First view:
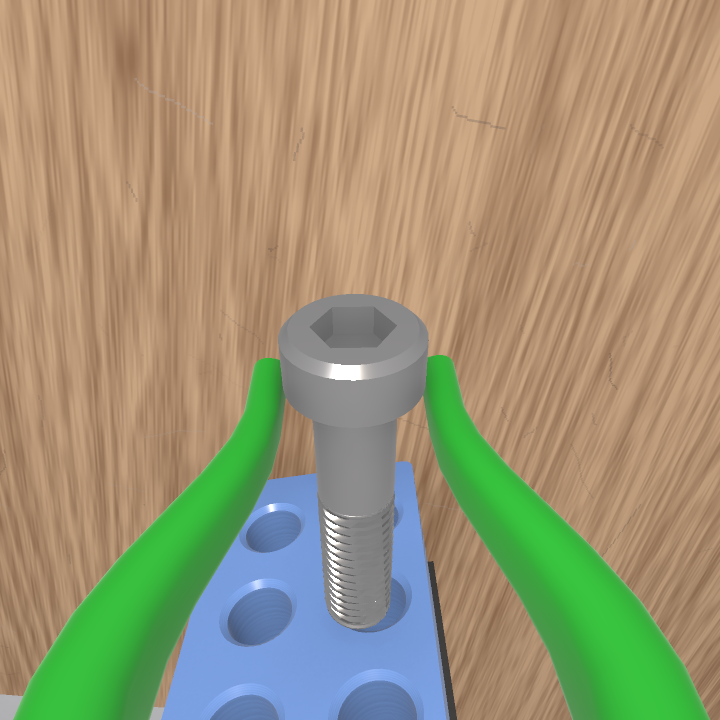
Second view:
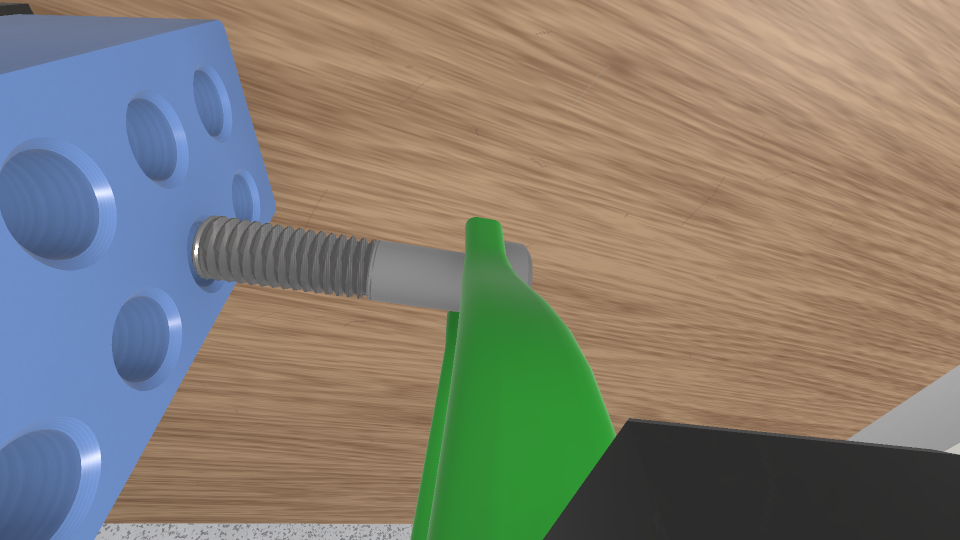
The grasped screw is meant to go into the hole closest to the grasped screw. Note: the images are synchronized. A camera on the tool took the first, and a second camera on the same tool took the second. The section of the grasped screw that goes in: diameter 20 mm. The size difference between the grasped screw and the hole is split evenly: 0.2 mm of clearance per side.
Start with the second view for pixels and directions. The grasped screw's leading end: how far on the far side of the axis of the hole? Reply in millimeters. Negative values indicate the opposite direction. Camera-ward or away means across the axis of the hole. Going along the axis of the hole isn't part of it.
-3.9
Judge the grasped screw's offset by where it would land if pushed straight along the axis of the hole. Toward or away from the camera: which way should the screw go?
Away from the camera
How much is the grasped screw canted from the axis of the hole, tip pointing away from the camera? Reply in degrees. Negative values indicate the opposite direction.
+1
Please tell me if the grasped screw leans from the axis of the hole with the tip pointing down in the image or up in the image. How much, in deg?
Up, 11 degrees
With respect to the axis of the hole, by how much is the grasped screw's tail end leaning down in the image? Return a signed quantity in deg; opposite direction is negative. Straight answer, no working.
+11
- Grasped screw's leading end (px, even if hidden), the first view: (358, 599)
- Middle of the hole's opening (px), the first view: (372, 596)
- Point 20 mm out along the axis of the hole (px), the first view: (361, 550)
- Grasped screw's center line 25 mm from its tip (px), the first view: (357, 547)
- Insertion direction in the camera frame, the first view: [0.17, 0.86, 0.48]
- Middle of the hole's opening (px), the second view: (210, 253)
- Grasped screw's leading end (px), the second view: (209, 246)
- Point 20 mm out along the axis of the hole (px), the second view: (278, 250)
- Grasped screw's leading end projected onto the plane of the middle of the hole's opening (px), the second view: (202, 246)
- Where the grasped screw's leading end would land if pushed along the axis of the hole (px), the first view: (359, 604)
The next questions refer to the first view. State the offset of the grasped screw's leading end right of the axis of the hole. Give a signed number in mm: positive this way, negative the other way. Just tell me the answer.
-4.3
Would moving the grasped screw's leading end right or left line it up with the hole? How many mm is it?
Right, 4.3 mm
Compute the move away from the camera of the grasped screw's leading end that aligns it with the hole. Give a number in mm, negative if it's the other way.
+1.3
